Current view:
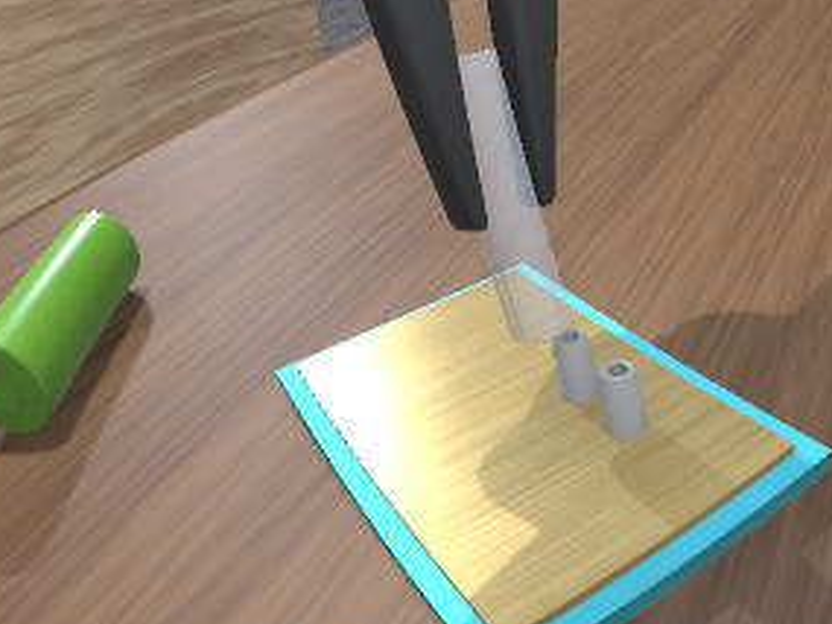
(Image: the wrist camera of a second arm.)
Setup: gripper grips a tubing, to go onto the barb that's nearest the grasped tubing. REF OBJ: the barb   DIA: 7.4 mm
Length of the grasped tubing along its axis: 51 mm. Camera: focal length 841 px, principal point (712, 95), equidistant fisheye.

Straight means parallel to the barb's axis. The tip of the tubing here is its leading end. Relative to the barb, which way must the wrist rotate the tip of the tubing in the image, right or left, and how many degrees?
Left, 5 degrees
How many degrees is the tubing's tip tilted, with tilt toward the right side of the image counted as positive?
5°
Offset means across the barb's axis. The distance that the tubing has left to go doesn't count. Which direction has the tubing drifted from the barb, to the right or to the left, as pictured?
It has drifted to the left.
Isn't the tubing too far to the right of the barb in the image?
No
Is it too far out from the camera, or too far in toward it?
Too far out from the camera, 1.6 mm.
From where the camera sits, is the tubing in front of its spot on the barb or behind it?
behind
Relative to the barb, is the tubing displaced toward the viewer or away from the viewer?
Away from the viewer
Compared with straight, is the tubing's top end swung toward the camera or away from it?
The top end is swung away from the camera.
